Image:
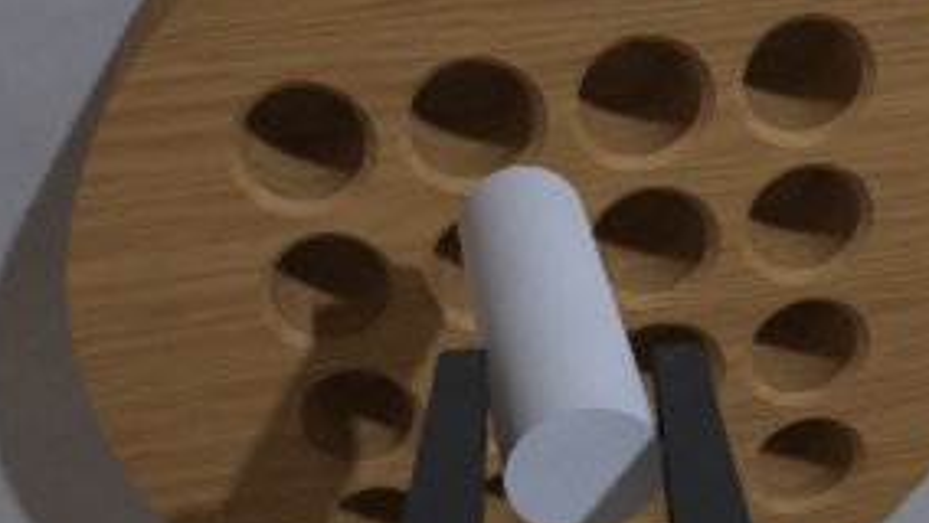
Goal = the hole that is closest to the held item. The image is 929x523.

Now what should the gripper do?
Move the held item 0.45 cm to the left and 0.19 cm toward the viewer. Then slide it straight in.
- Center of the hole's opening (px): [472, 126]
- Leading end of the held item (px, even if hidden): [520, 219]
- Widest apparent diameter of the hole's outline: 129 px
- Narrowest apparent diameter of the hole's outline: 116 px
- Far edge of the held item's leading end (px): [530, 267]
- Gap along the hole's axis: 3.06 cm
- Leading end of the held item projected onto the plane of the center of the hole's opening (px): [500, 130]
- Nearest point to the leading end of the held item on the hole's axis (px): [488, 215]
